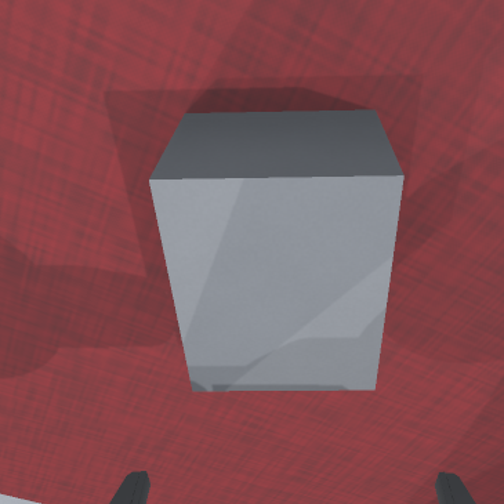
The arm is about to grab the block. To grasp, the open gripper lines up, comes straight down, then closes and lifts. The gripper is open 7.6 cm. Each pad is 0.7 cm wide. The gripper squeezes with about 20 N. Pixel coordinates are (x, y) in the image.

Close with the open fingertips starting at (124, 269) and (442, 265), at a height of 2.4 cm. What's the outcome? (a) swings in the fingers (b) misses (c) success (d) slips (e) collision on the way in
c
